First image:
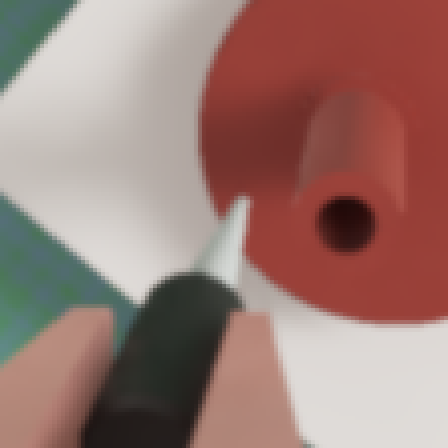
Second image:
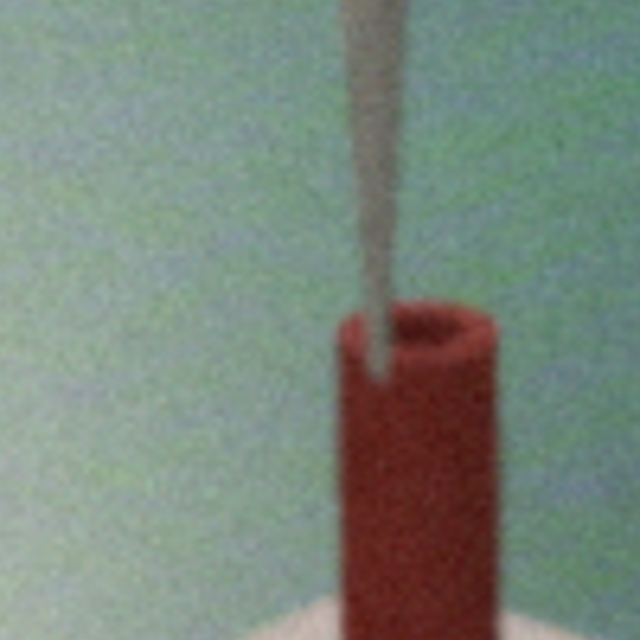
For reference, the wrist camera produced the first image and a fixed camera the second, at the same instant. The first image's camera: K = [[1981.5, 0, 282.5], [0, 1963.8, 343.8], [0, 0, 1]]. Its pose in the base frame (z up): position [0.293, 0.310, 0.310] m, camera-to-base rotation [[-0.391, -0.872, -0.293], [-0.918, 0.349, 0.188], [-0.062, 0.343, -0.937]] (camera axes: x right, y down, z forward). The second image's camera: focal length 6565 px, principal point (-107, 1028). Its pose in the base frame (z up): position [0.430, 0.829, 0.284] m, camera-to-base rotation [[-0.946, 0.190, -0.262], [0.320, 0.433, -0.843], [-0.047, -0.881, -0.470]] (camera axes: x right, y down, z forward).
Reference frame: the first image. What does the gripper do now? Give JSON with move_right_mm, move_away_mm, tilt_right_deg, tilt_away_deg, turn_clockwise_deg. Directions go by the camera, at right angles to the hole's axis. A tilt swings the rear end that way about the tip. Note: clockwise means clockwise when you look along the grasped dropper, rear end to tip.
{"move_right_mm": 13.4, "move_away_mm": 0.6, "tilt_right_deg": 2, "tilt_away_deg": 0, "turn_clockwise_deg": 0}
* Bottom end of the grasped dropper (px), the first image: (242, 202)
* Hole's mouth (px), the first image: (346, 225)
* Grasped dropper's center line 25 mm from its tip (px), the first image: (218, 262)
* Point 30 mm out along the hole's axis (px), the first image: (337, 301)
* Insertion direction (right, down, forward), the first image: [0.06, -0.34, 0.94]
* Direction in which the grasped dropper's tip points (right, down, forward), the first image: [0.09, -0.34, 0.94]
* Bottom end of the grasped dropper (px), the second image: (379, 375)
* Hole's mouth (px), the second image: (417, 331)
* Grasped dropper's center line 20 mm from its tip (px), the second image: (375, 152)
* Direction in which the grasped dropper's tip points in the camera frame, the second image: [0.05, 0.87, 0.49]
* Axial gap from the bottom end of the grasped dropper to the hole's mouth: 0.0013 m
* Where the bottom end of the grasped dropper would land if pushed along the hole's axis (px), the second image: (379, 390)
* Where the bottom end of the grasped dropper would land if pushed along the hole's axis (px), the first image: (242, 199)
